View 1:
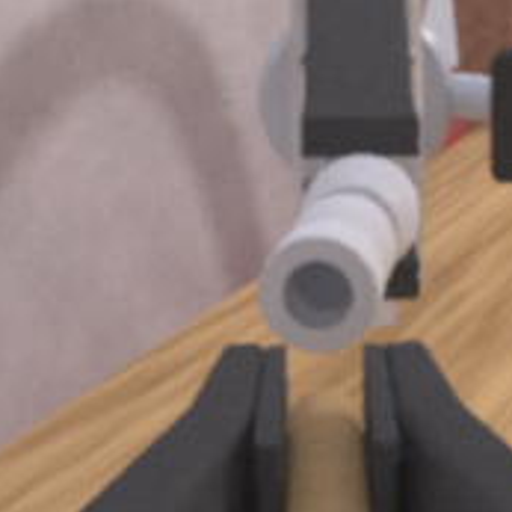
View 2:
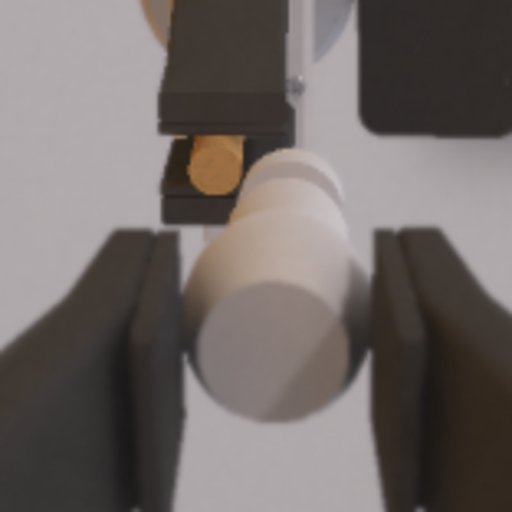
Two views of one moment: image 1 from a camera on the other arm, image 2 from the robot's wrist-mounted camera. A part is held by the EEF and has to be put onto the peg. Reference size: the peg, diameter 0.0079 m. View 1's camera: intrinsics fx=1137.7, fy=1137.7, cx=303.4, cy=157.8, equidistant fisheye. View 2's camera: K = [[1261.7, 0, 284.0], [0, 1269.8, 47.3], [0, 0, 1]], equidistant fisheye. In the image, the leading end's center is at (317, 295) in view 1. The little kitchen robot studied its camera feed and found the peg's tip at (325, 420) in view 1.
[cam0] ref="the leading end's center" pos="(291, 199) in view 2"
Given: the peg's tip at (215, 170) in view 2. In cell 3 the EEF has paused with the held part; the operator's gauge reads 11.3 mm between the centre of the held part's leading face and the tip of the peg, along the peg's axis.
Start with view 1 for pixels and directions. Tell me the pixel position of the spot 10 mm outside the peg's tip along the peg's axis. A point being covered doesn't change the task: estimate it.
(324, 389)
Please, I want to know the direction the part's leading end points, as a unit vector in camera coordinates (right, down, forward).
[-0.14, 0.13, -0.98]
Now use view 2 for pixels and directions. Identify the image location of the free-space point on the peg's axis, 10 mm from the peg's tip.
(211, 192)
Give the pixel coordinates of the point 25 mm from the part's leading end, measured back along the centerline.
(286, 239)
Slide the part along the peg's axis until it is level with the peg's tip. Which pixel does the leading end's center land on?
(290, 174)
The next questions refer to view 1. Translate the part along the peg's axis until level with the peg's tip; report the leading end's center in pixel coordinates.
(317, 324)
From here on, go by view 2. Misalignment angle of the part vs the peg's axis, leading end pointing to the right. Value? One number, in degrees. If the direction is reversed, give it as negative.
+2.6
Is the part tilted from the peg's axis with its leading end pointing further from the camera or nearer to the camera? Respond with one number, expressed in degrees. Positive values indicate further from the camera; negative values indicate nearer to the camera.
+7.5
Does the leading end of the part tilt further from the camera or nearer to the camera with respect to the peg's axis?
Further
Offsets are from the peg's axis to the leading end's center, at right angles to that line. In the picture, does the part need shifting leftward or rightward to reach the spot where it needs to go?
It needs shifting leftward.
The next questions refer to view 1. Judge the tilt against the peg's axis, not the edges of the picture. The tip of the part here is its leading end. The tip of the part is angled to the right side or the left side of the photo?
It is angled to the left side.
